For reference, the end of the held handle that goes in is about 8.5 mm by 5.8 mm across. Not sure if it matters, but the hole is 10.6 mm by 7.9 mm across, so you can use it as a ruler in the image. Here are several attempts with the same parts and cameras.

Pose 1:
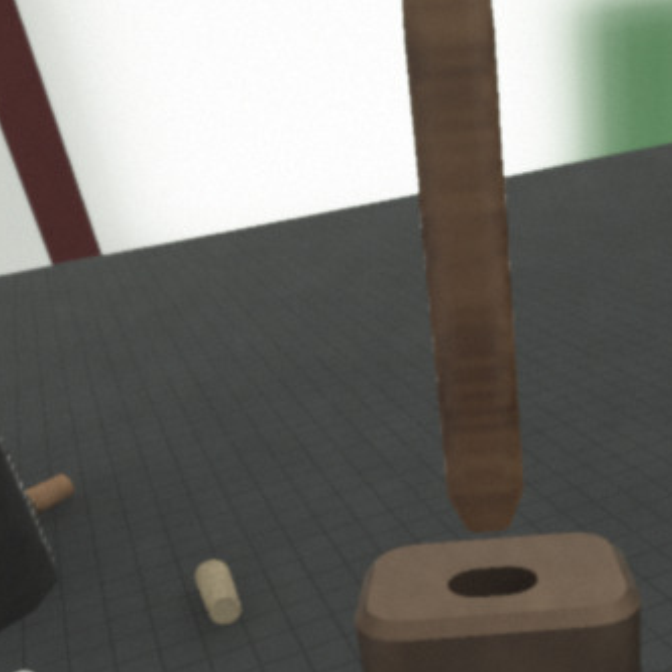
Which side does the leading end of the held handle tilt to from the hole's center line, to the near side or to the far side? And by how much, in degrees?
0°
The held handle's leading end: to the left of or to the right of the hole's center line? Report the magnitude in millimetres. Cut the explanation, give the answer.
0 mm
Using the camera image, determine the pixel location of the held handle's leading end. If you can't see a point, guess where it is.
[488, 526]
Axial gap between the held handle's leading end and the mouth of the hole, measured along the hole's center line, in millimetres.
7 mm

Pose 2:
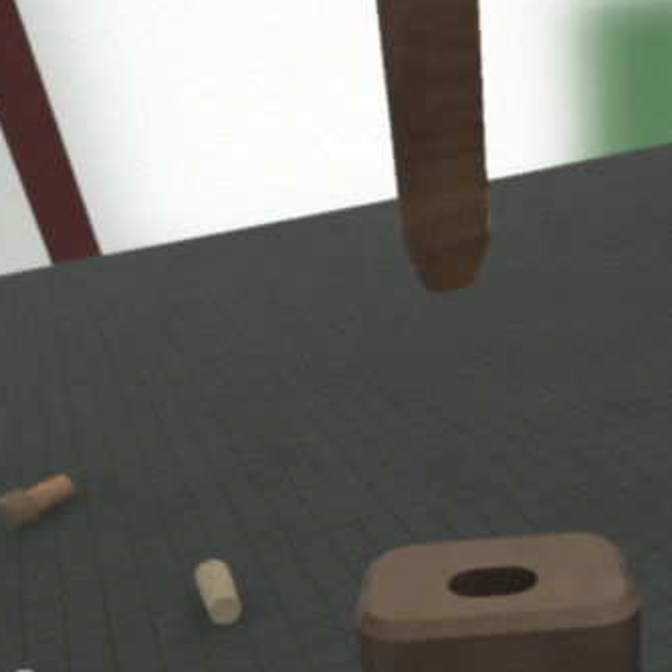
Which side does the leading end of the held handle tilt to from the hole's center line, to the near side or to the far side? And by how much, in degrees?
Far side, 17°
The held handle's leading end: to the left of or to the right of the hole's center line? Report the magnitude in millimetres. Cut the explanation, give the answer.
Left, 2 mm
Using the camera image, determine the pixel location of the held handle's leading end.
[449, 283]
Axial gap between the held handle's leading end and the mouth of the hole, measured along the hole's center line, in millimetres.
34 mm

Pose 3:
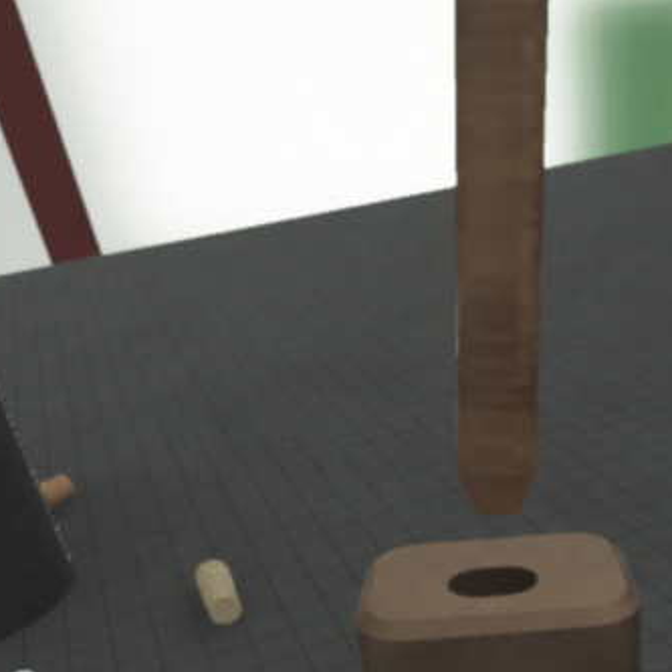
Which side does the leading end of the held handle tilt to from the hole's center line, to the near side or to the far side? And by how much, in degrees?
0°
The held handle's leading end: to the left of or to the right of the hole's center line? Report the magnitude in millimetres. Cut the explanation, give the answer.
Right, 1 mm
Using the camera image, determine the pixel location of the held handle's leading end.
[496, 509]
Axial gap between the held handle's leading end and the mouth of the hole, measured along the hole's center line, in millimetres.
10 mm
